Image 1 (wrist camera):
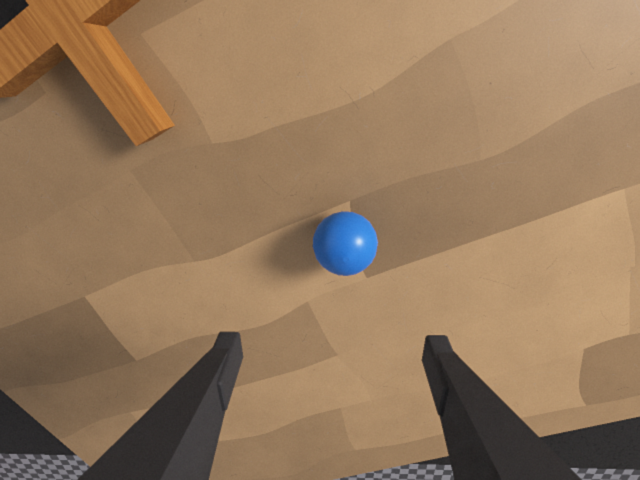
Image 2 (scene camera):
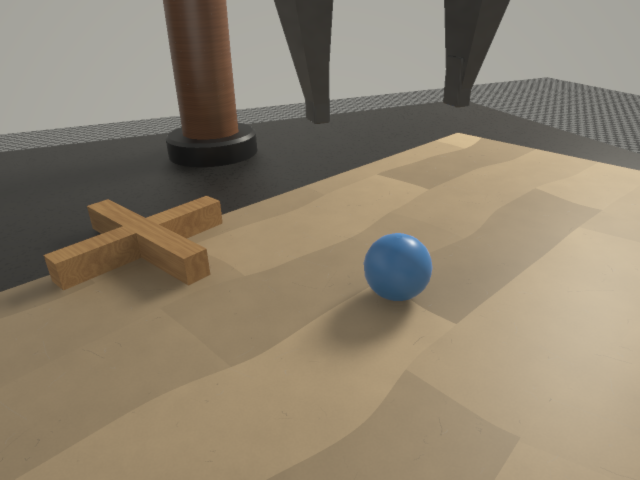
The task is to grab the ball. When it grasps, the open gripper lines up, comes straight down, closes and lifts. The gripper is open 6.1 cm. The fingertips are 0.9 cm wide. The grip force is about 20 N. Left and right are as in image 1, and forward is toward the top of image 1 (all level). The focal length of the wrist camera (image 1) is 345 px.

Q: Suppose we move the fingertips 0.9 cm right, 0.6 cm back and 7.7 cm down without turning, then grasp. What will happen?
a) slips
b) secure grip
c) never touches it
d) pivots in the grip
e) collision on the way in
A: b
